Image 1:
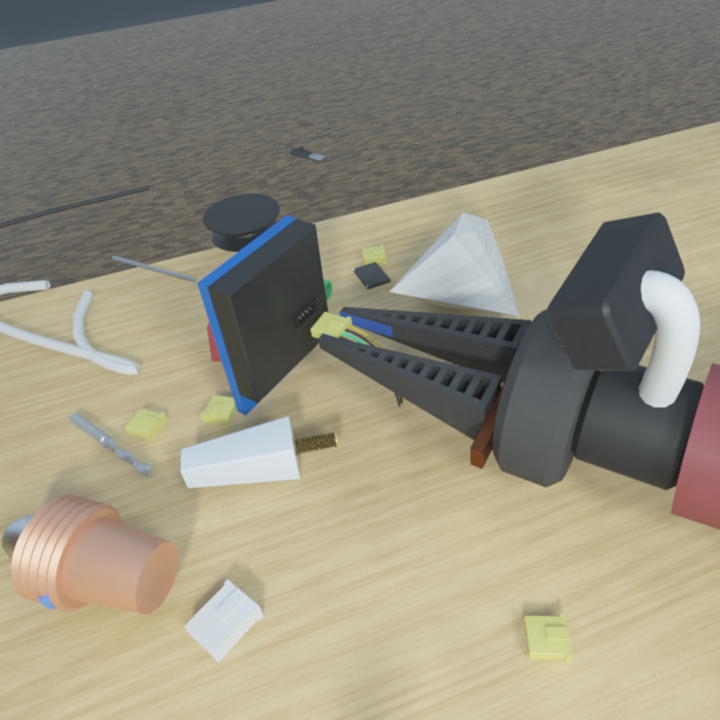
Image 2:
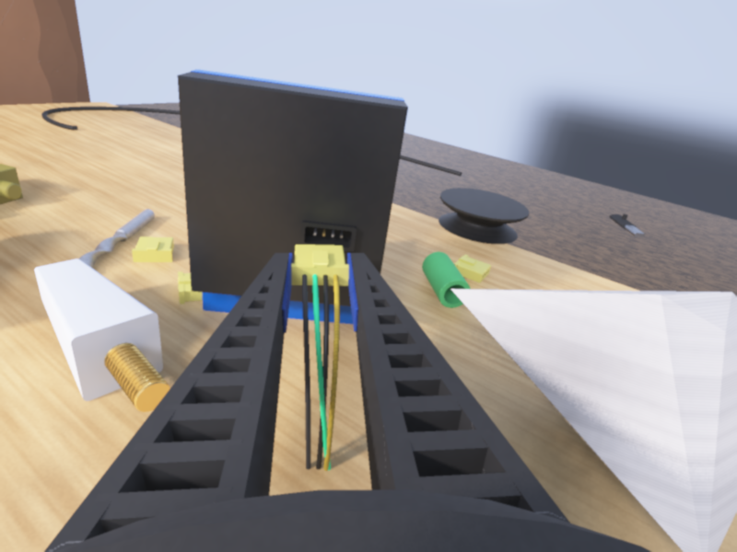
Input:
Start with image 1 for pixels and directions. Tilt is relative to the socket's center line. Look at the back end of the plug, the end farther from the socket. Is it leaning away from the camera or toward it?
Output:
Away

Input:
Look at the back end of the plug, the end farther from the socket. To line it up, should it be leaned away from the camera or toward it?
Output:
Toward it

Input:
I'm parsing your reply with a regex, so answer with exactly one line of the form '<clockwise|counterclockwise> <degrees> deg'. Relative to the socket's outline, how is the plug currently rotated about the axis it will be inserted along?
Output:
counterclockwise 2.9 deg

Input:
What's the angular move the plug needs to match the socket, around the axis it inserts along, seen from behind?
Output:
2.9 degrees clockwise

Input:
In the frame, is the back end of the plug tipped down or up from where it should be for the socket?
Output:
up

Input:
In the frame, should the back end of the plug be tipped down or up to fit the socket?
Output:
down

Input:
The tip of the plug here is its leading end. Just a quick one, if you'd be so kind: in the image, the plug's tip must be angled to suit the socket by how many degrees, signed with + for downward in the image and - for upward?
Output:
-3.7°

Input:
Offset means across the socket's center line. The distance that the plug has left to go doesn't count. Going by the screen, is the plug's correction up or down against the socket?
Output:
The correction is up on the screen.
